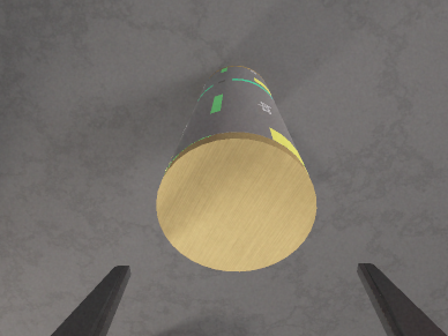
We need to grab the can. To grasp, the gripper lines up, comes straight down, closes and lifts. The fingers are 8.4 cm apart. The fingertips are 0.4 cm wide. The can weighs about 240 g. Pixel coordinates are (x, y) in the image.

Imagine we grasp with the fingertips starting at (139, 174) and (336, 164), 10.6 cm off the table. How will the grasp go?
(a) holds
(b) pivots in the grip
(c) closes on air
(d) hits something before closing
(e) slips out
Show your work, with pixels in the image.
Way in: clear.
The fingers overlap it by 2.8 cm from their tips.
Width at the pads: 5.2 cm
Once gripped, the pads press on it head-on.
Weight: about 240 g
Center of mass: (235, 132), 0.2 cm horizontally from the middle of where it's gripped
The pads can hold that.
Answer: a
